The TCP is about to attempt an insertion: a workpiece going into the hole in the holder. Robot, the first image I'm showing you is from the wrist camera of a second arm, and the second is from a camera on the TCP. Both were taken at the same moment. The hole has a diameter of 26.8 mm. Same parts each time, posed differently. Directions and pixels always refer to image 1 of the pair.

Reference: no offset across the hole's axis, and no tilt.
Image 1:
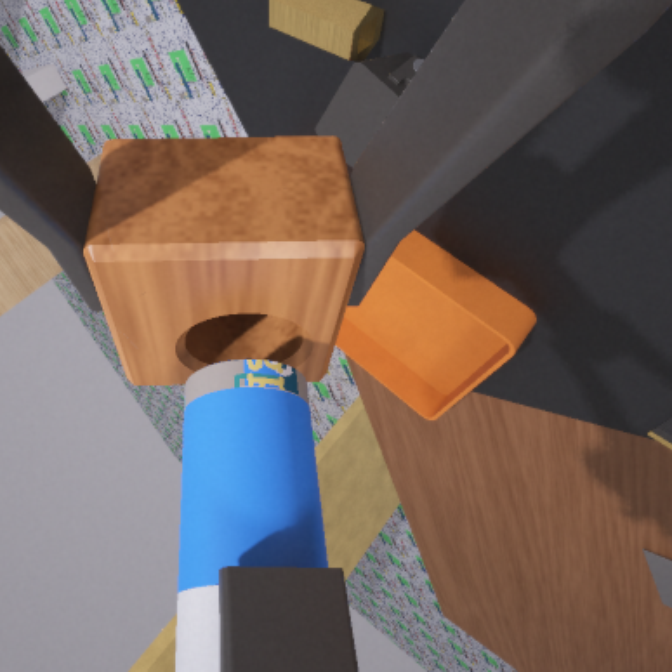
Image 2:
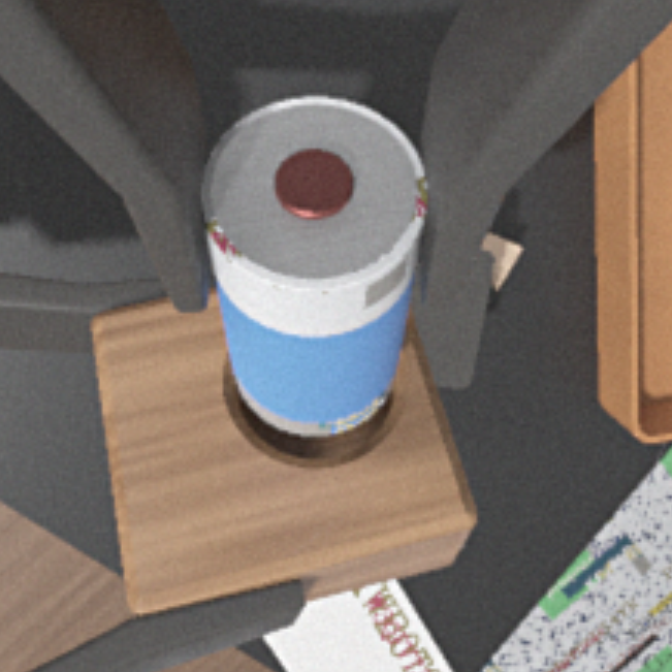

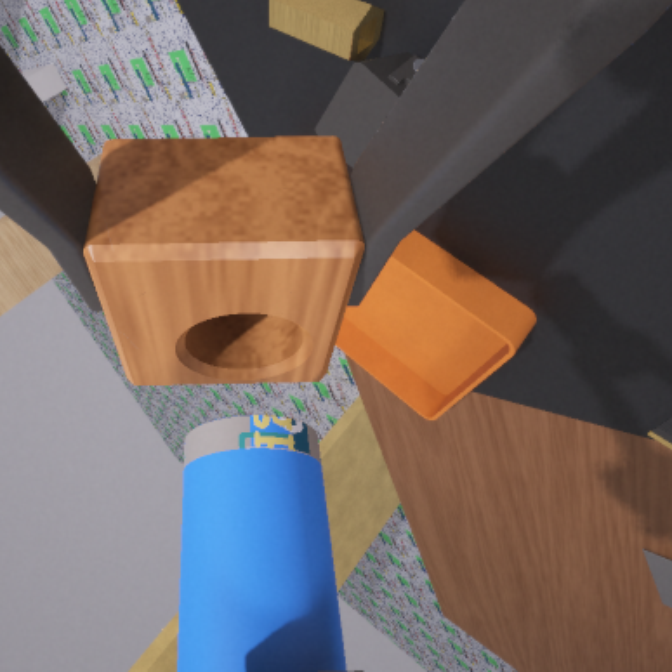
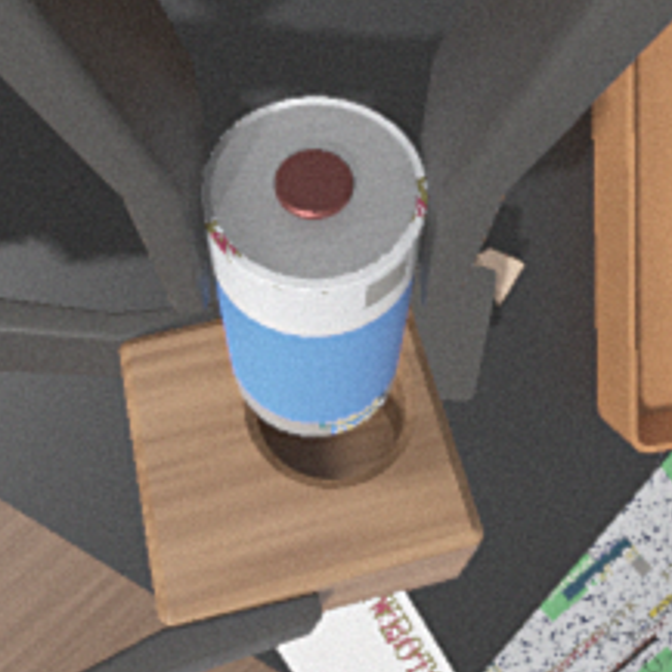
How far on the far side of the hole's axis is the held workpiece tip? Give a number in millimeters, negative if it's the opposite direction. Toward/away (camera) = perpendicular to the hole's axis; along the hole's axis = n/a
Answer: -3

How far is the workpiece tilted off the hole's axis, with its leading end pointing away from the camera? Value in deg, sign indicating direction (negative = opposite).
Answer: 0.0

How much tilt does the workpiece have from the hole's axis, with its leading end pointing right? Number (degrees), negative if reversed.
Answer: 0.0

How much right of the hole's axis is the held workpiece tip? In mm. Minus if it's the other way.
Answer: 1

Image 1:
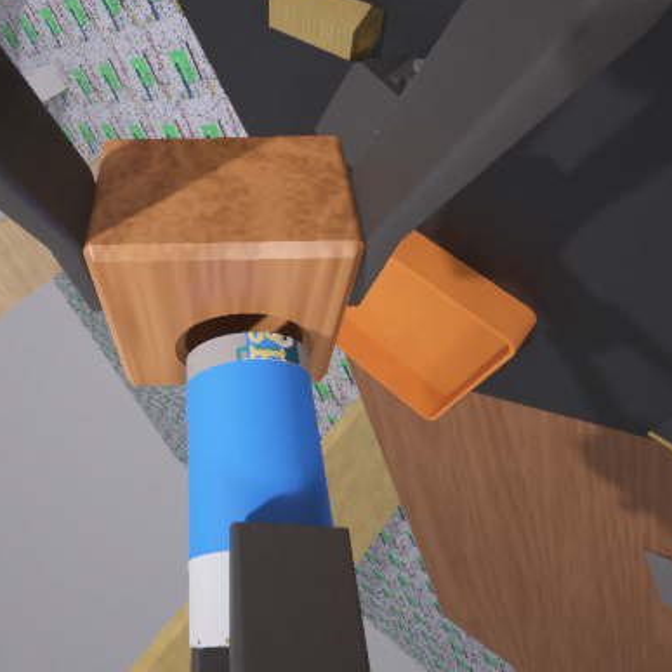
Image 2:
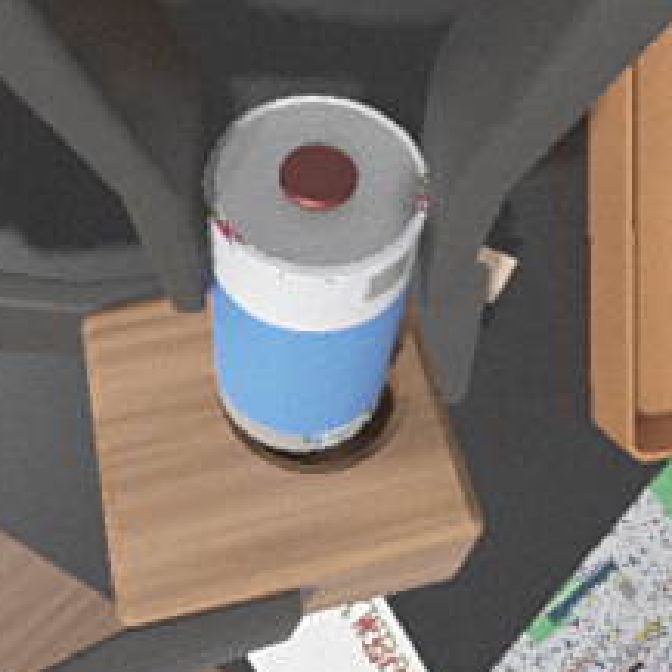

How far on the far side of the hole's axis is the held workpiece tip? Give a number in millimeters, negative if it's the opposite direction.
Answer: -2

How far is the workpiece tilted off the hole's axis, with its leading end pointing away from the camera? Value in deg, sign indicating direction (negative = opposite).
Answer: -2.9

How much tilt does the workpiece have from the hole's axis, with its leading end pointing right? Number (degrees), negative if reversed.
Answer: -2.0

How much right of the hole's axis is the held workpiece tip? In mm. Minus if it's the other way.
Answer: 0

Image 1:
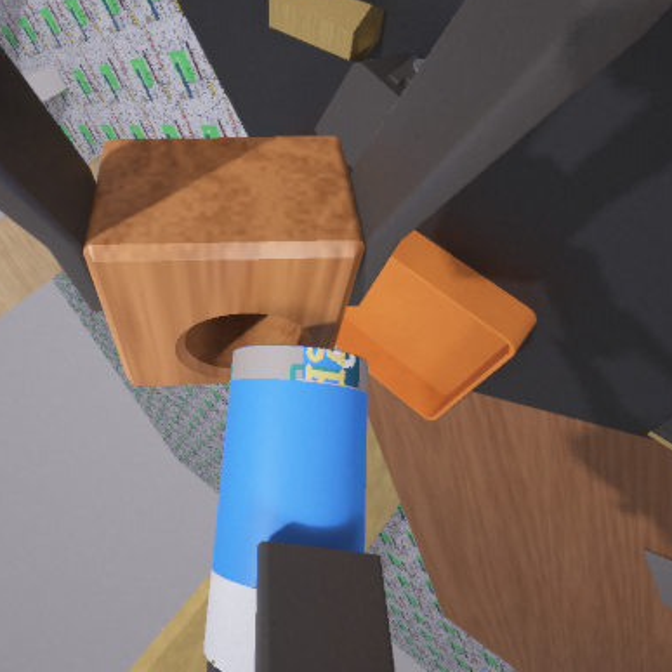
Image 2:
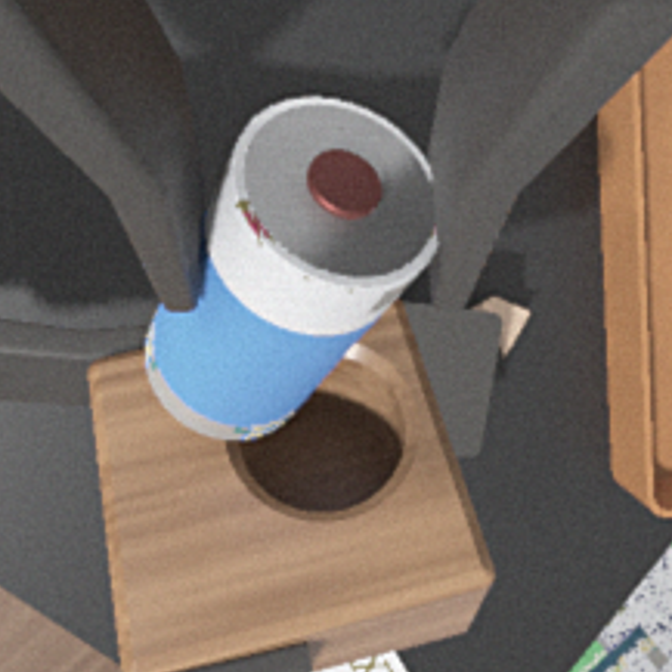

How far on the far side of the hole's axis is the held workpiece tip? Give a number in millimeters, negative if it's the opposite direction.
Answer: -11

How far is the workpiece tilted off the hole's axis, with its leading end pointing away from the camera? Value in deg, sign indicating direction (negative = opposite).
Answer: -17.9

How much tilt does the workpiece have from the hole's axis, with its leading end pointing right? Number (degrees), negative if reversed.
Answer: 8.6

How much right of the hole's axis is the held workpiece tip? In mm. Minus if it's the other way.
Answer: 11
